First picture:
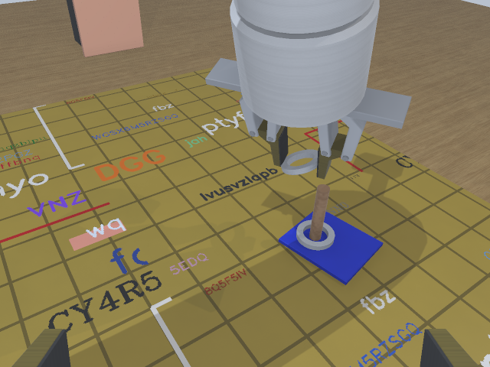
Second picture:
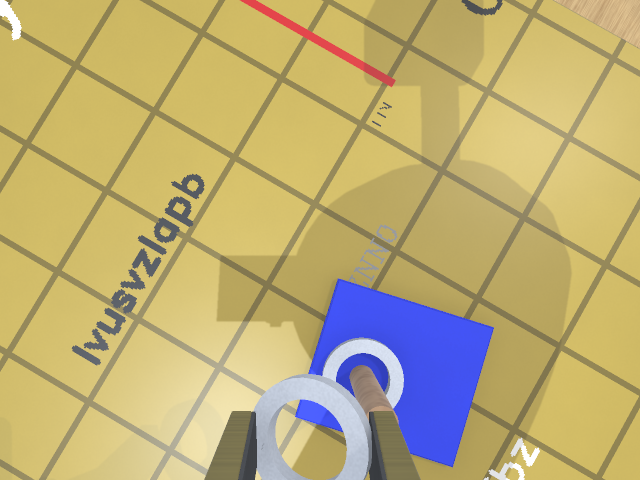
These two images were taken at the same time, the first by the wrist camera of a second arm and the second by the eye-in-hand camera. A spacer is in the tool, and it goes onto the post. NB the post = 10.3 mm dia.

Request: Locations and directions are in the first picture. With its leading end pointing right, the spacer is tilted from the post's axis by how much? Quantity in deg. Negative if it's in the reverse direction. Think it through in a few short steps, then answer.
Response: Leading end at [302, 164]
10 mm back along its center line: [298, 153]
If it were straight, that would be at [303, 154]
The difference has a component of 4.6 px left
At about 1.27 px/mm, that's 4.6 / 1.27 = 3.6 mm
Its back end leans asin(3.6 / 10) = 21° that way, so its leading end points right
Answer: 21

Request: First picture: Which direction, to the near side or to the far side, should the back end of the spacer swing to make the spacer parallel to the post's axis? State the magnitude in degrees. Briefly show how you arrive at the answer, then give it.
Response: Leading end at [302, 164]
10 mm back along its center line: [298, 153]
If it were straight, that would be at [303, 154]
The difference has a component of 0.6 px to the far side
At about 0.68 px/mm, that's 0.6 / 0.68 = 0.9 mm
Its back end leans asin(0.9 / 10) = 5° that way, so its leading end points to the near side
Answer: 5° to the near side

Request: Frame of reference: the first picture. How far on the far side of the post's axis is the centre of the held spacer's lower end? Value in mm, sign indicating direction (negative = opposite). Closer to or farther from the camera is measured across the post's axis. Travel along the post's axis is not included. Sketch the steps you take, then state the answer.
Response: The first picture: leading end at [302, 164], post at [323, 188]
The second picture: leading end at [312, 437], post at [381, 423]
Let g be the gap along the axis, d the offset away from the first picture's camera, and s the offset to the right in the first picture
s ≈ -19.9 mm
In the first picture it looks 15.7 mm out along the axis: 0.8 g + 0.6 d + 0.02 s = 15.7
In the second picture it looks -3.7 mm out along the axis: 0.35 g - 0.92 d + 0.17 s = -3.7
Solving: g = 15.5 mm, d = 6.2 mm
Answer: 6.2
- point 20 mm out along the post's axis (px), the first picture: [327, 167]
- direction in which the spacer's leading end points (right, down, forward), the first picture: [0.31, 0.85, 0.42]
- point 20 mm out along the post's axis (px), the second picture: [393, 450]
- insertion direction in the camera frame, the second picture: [0.00, 0.04, 1.00]
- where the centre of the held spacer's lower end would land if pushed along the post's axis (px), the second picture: [312, 417]
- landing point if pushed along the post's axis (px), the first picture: [300, 179]

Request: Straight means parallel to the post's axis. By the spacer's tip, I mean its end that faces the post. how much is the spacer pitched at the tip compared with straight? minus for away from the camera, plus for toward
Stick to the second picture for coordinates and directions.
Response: -6°

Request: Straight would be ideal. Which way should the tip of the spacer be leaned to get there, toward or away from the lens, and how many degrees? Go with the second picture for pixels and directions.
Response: Toward the lens, 6°

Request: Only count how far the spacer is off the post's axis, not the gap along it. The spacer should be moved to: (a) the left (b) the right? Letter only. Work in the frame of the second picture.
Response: b

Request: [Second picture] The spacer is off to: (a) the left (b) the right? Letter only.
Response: a
